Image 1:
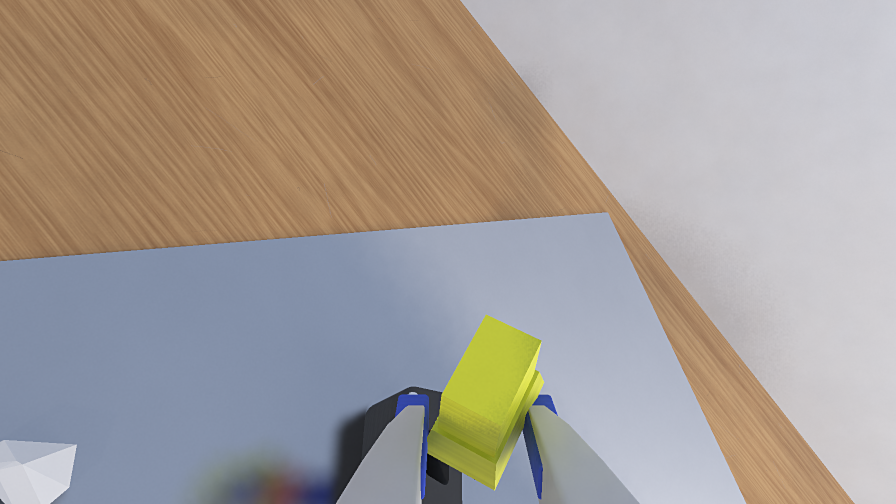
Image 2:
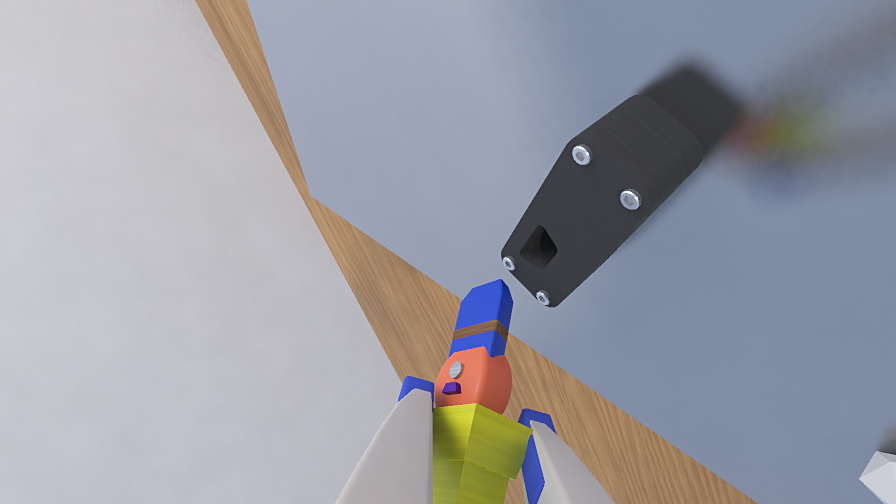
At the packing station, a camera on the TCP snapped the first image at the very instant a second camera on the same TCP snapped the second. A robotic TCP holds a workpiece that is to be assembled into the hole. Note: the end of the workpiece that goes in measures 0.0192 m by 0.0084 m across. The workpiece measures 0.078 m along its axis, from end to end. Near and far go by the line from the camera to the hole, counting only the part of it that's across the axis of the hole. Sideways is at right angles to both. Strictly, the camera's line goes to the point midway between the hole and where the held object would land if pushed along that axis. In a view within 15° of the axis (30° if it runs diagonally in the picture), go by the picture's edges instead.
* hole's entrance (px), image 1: (437, 453)
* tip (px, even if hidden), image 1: (477, 451)
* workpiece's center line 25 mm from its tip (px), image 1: (481, 431)
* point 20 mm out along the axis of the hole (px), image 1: (468, 443)
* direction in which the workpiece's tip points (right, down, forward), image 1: [0.00, 0.54, 0.84]
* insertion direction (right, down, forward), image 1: [-0.56, 0.43, 0.71]
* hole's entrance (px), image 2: (539, 249)
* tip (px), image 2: (492, 287)
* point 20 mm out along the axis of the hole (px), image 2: (499, 283)
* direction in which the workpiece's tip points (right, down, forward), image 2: [0.21, -0.85, 0.49]
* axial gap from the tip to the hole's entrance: 25.2 mm
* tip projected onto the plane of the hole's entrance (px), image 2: (543, 245)
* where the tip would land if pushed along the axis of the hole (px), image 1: (436, 463)
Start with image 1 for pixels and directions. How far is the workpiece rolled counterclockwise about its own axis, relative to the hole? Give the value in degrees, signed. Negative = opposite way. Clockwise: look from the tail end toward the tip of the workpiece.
-28.1
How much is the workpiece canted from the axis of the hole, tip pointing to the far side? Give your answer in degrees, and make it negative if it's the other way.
32.2
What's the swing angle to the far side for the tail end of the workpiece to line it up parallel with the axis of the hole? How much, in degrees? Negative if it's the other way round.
32.2
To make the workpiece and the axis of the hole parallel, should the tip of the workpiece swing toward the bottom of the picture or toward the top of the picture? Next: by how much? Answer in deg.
12.3 degrees up
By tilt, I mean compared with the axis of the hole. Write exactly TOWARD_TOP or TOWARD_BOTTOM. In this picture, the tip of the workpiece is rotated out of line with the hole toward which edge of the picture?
TOWARD_BOTTOM
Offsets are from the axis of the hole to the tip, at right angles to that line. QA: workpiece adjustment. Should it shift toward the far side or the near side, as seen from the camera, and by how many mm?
Far side, 1.4 mm
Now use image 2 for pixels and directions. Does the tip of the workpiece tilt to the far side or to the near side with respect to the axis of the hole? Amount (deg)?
4.0 degrees to the far side
